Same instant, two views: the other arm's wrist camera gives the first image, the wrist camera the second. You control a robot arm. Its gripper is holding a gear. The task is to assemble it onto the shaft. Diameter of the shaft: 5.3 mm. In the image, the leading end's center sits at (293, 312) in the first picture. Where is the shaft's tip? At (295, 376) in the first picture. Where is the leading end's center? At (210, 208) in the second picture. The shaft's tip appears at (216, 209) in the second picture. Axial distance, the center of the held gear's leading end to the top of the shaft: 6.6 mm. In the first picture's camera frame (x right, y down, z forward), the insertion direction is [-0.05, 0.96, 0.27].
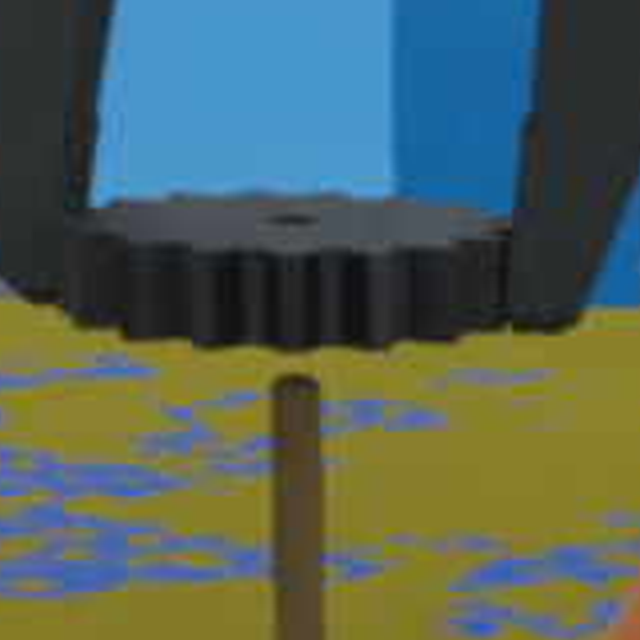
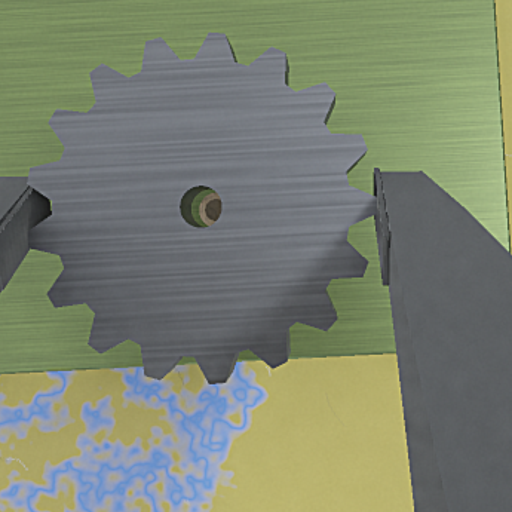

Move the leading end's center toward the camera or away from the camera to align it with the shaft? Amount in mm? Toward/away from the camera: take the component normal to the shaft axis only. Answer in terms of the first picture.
0.0 mm
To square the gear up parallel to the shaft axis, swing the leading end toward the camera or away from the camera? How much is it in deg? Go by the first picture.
0°
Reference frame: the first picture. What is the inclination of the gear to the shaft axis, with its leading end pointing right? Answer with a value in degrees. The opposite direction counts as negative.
0
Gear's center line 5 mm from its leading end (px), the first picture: (293, 264)
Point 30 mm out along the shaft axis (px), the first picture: (291, 80)
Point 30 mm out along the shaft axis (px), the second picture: (182, 202)
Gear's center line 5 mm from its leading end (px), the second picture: (205, 207)
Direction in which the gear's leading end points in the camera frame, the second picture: [0.01, 0.05, 1.00]
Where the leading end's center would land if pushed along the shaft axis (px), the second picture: (216, 210)
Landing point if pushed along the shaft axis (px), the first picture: (294, 375)
